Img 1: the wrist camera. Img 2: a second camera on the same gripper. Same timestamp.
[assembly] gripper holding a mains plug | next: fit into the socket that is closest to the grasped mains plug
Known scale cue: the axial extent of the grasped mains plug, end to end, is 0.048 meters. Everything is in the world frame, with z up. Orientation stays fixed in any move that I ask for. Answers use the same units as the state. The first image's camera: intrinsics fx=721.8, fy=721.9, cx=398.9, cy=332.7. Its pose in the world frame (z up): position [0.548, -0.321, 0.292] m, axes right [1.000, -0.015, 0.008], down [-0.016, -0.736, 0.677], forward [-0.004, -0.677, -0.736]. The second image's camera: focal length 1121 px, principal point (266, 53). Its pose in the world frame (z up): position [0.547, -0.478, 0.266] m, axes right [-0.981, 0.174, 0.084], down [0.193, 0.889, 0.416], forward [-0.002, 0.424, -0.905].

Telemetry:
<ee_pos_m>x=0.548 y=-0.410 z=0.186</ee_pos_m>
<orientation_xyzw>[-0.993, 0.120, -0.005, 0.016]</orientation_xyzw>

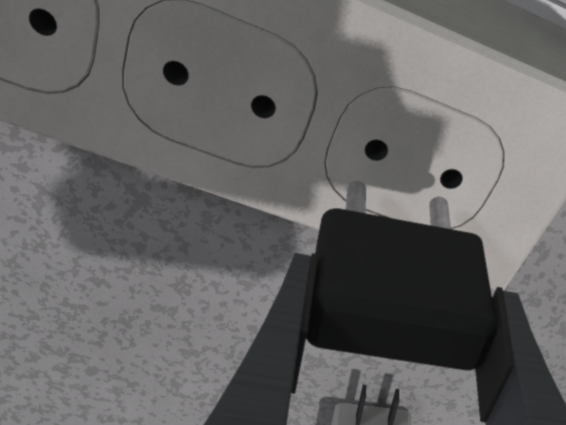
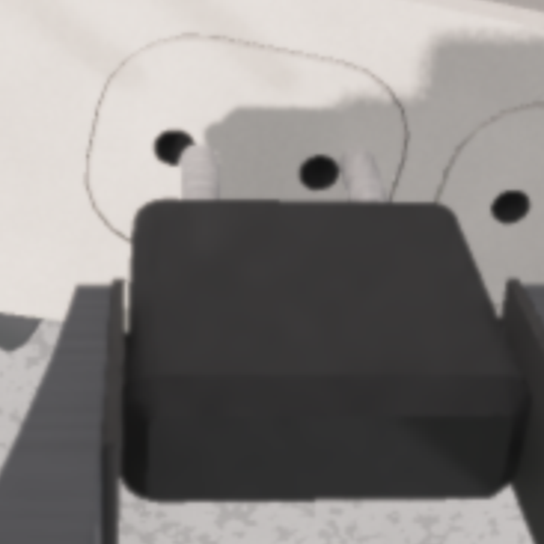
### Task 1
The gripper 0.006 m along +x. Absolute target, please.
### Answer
x=0.554 y=-0.410 z=0.186

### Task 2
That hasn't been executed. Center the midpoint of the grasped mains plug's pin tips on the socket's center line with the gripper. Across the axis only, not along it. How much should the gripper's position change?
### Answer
x=0.004 y=0.004 z=0.000
